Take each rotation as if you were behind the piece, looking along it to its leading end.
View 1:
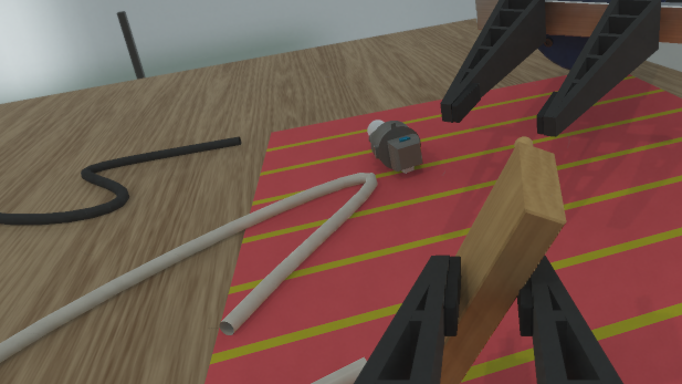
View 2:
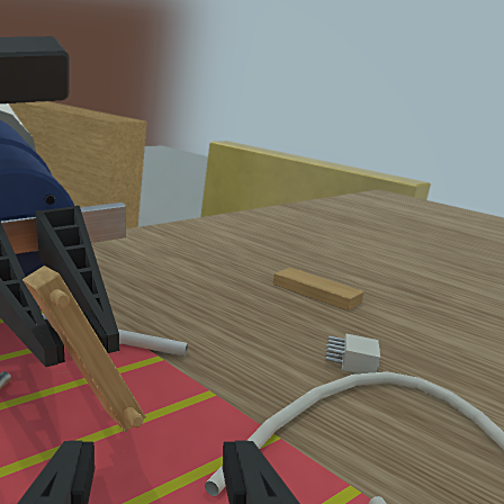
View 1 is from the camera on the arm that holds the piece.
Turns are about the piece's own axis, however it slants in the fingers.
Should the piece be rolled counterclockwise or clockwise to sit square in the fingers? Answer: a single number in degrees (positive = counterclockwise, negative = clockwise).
23

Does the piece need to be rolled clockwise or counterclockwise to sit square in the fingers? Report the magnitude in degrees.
Counterclockwise, 23°
